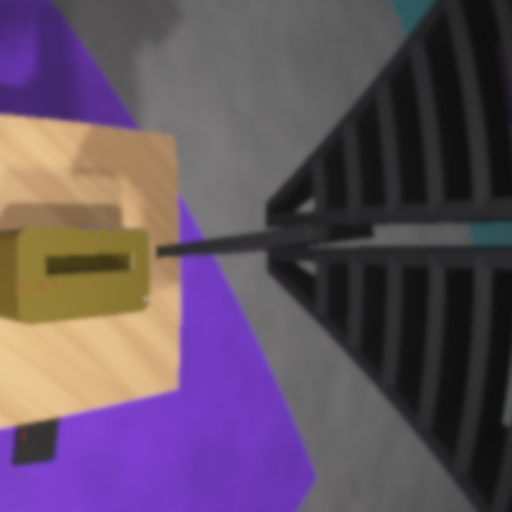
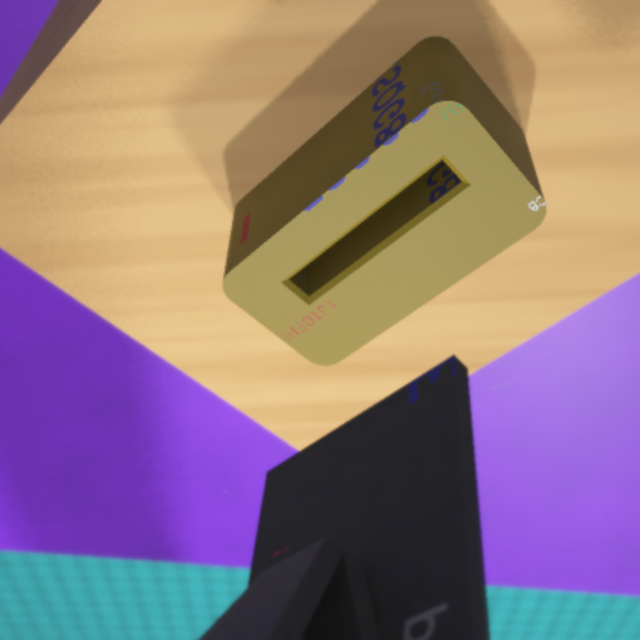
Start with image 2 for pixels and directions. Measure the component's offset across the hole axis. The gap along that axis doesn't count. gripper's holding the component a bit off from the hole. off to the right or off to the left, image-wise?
to the left
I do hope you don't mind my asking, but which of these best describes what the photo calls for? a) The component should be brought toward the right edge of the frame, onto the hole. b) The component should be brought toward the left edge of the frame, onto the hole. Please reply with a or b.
a
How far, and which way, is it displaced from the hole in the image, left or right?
1.8 mm left
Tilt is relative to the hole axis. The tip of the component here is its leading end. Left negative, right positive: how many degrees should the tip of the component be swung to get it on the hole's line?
-3°
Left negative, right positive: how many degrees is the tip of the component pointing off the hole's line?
3°
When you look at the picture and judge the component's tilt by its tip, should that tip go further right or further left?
The tip should go further left.
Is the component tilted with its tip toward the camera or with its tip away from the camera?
It's tilted 4° with its tip away from the camera.
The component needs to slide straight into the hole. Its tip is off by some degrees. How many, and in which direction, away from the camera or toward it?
4 degrees, away from the camera.
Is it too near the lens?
Yes
